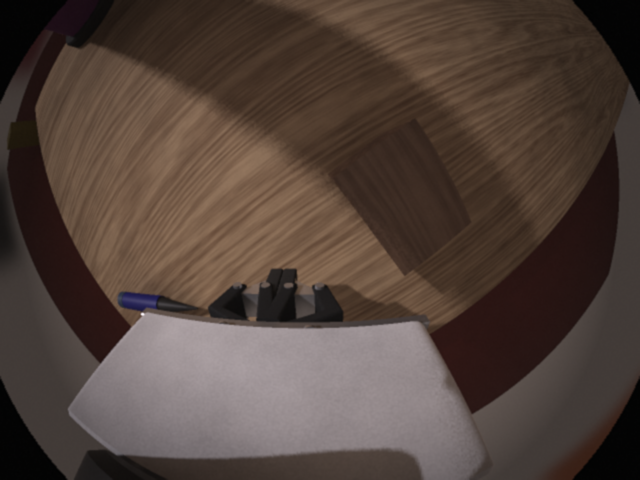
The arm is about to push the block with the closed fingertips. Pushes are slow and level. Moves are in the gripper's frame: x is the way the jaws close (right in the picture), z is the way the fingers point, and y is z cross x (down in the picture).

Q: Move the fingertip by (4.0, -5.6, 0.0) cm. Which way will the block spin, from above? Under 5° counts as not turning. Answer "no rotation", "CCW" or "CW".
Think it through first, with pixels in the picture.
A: The push goes from (284, 281) to (354, 185).
In the picture, it goes mostly up.
The center of mass is at (395, 194).
The push's line passes left of the center of mass.
Pushing up, left of the center of mass, turns it clockwise.
Answer: CW
